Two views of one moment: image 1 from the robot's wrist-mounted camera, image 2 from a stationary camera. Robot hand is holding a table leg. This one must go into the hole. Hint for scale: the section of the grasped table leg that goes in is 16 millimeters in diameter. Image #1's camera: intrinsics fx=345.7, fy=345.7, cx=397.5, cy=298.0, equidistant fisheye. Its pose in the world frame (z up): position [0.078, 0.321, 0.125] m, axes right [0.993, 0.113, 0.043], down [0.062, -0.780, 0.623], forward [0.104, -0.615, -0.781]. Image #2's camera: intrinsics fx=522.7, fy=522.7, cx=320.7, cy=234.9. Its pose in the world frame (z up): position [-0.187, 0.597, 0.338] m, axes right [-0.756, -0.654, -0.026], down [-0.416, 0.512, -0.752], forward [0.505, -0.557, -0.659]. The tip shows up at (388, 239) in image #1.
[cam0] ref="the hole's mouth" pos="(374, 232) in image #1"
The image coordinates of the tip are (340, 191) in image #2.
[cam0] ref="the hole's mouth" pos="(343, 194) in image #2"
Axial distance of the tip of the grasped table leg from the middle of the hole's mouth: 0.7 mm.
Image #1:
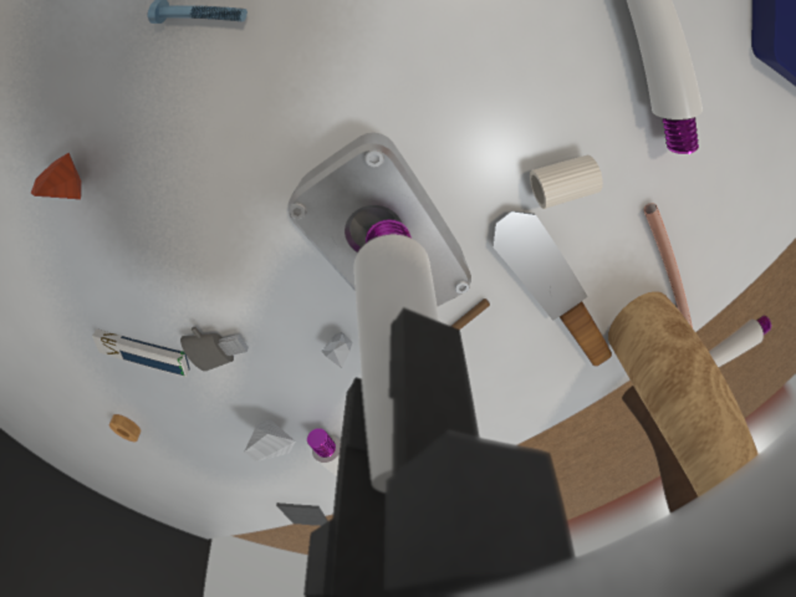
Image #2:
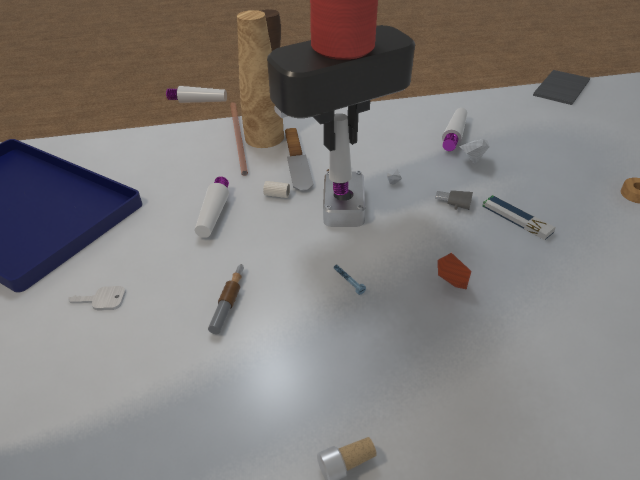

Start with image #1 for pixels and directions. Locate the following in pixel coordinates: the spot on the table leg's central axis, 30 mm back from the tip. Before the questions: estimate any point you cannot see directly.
(394, 293)

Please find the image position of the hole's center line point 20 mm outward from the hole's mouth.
(373, 263)

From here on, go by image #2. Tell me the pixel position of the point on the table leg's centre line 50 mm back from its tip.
(339, 147)

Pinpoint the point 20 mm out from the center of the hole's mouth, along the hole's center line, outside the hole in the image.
(343, 178)

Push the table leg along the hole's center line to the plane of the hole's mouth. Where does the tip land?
(340, 191)

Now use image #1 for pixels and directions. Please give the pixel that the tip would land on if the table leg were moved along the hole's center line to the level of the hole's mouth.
(388, 238)

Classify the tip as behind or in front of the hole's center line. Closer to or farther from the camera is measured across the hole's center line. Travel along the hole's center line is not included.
behind

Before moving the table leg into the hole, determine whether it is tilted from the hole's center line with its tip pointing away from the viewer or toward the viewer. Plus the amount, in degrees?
toward, 1.2 degrees
